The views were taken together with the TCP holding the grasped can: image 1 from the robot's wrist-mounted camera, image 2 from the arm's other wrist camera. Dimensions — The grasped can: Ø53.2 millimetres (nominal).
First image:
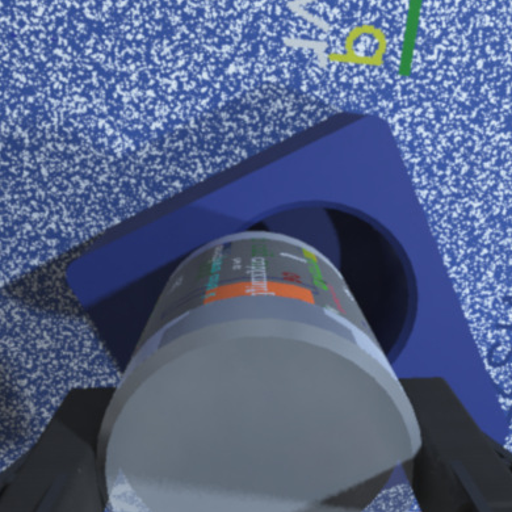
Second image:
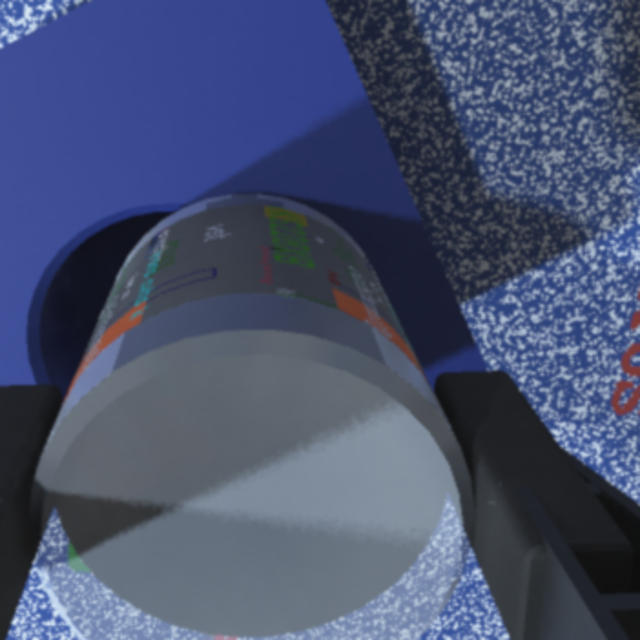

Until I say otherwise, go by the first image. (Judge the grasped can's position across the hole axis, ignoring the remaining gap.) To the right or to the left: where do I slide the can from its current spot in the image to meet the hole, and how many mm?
To the right, 15.1 mm

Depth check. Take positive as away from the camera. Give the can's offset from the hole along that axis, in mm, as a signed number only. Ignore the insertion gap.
+2.8
